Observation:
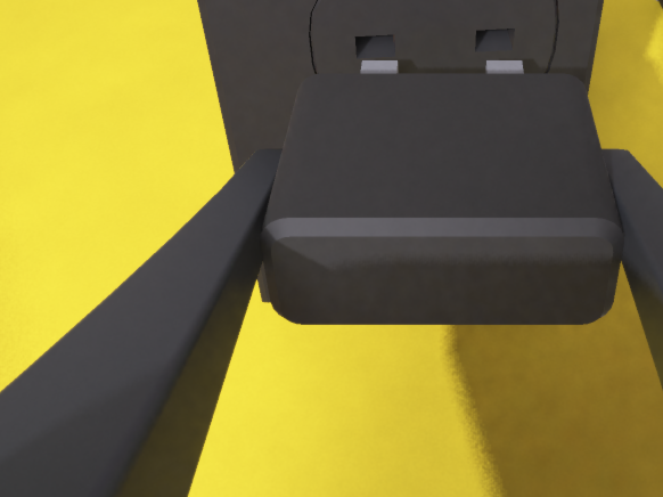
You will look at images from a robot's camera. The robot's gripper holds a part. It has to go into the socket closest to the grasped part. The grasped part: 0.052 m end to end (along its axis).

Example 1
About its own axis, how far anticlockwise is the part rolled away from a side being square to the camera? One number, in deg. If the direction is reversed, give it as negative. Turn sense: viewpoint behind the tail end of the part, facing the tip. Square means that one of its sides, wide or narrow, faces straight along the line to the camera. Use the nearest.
0

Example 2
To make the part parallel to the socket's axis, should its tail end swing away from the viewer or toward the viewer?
Away

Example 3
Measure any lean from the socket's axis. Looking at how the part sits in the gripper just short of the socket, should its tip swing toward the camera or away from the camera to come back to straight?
Its tip should swing 7° toward the camera.

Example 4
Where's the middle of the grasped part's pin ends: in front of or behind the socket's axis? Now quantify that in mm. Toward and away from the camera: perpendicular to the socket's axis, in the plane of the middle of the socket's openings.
1.3 mm behind

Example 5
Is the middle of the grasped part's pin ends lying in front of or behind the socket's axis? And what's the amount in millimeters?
1.3 mm behind

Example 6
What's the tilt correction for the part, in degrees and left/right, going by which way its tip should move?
5° left

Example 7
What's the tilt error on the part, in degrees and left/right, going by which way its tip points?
5° right

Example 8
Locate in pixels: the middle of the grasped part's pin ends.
(442, 68)

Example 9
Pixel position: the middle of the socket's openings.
(435, 43)

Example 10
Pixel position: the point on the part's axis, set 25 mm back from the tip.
(442, 152)

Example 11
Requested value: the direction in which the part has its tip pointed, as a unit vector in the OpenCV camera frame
[0.00, -0.59, 0.81]

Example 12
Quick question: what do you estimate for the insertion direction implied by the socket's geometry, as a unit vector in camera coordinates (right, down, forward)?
[-0.11, -0.66, 0.74]

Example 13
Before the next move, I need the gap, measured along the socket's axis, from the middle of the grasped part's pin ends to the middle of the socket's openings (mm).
5.9

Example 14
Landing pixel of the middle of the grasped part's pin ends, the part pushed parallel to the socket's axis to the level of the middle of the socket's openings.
(438, 49)
